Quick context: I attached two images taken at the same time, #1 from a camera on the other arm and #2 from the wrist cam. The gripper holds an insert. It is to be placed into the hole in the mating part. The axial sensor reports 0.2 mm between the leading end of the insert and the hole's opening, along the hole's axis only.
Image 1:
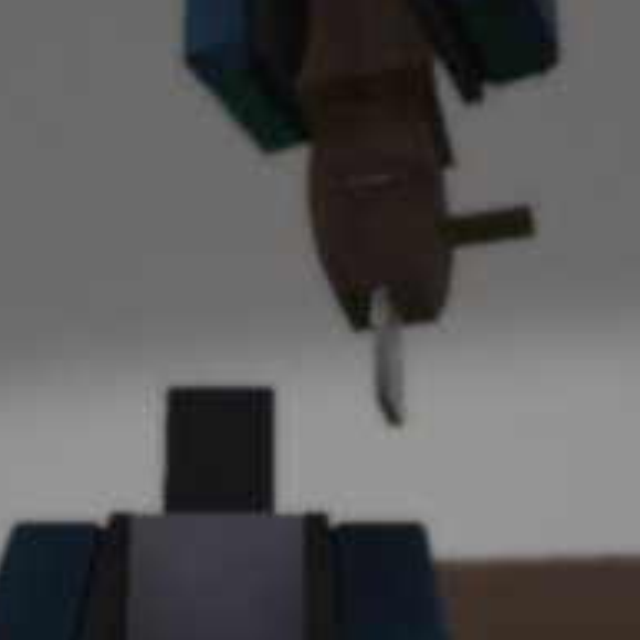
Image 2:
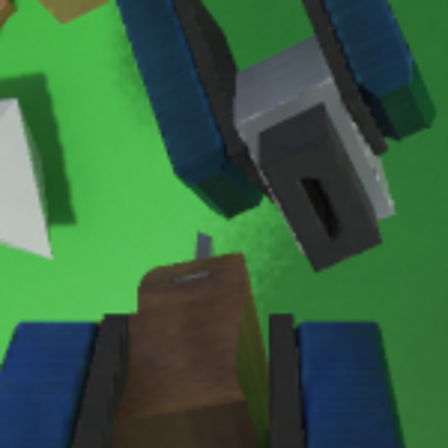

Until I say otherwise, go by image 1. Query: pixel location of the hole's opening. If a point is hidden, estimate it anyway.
(224, 419)

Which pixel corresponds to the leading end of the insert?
(389, 415)

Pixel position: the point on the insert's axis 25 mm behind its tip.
(377, 62)

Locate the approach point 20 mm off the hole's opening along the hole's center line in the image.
(227, 135)

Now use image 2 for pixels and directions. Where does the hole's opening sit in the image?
(322, 207)

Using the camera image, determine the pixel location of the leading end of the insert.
(211, 256)

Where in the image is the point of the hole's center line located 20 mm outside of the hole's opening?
(339, 325)

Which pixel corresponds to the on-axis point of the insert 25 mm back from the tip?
(198, 419)

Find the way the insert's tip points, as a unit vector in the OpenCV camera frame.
[-0.01, -0.46, 0.89]

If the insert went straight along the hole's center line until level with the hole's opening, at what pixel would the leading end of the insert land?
(211, 255)

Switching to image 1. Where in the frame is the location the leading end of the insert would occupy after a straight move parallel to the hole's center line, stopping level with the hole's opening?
(390, 418)

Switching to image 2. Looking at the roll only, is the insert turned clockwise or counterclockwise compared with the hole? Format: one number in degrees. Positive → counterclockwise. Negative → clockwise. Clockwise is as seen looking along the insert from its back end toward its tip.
-15

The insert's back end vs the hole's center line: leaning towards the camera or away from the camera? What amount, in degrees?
towards, 1°

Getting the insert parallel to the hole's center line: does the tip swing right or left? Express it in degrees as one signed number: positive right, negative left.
0

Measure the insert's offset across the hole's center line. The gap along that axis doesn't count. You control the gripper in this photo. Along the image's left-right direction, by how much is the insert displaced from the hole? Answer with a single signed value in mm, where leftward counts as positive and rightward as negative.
+9.2 mm

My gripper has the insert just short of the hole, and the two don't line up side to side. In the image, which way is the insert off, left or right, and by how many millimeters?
Left, 9.2 mm

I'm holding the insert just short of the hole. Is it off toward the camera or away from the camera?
It's off away from the camera.
